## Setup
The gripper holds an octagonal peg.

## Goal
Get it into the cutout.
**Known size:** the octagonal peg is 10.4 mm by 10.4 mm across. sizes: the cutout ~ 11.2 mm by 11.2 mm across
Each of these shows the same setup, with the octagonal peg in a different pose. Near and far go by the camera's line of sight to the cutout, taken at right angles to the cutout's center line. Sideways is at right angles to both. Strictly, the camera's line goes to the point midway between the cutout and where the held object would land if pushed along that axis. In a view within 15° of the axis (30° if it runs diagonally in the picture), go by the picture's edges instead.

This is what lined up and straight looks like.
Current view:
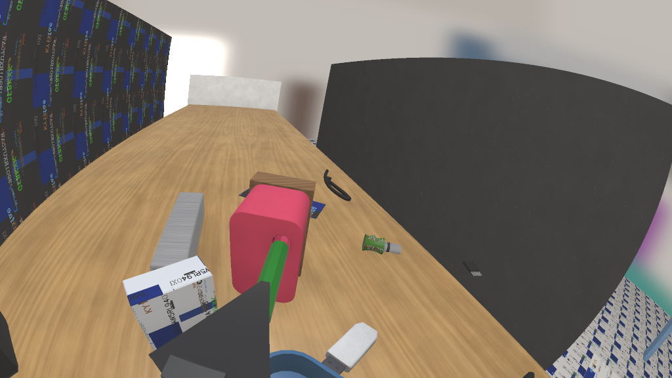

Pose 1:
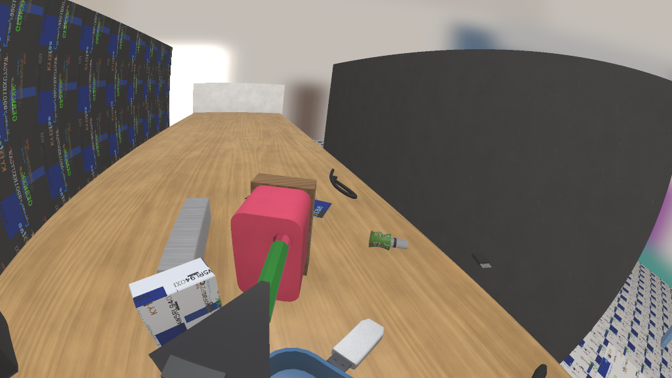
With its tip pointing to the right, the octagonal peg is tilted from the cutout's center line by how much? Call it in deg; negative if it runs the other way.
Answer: -1.1
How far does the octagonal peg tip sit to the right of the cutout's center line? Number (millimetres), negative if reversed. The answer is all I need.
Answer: -0.1
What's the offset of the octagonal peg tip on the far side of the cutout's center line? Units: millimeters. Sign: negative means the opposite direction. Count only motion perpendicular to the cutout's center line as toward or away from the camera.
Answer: -0.2

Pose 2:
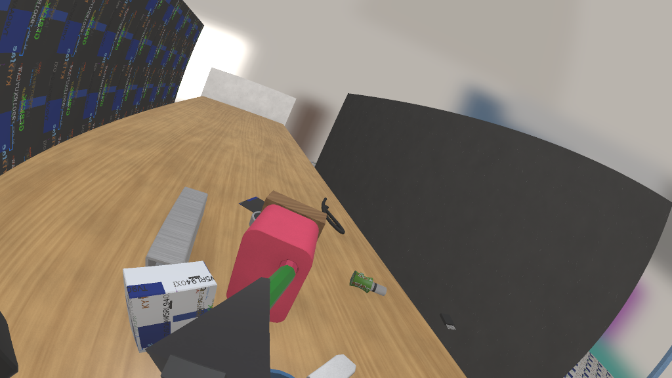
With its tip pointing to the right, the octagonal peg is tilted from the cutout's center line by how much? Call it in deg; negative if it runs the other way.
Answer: 9.2
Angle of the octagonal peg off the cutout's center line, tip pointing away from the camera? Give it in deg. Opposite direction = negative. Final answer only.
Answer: 14.4
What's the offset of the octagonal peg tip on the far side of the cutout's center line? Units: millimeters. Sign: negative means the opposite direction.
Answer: 1.9

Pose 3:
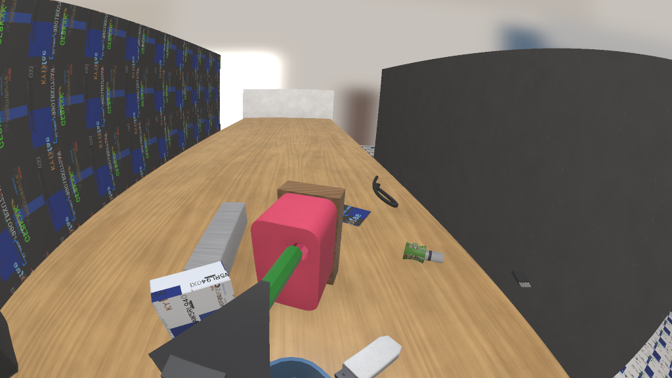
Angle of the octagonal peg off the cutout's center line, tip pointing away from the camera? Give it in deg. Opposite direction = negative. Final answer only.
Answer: 3.0
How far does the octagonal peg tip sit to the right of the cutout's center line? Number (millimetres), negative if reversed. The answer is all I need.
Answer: -2.4
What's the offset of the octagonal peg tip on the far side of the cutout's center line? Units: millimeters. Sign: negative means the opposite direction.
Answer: -1.0

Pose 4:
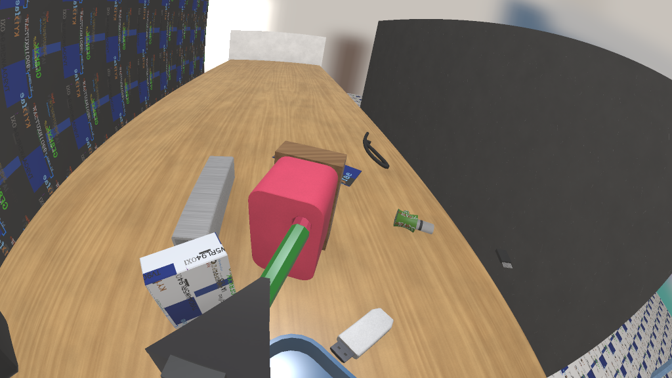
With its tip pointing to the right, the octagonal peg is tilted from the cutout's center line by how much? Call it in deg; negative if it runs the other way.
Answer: 5.6
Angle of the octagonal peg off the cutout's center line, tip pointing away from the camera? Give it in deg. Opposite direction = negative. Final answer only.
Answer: -13.8
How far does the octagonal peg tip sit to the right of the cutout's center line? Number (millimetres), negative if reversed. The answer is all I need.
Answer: 1.0
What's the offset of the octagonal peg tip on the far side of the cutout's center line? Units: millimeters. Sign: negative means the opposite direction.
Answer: -4.9
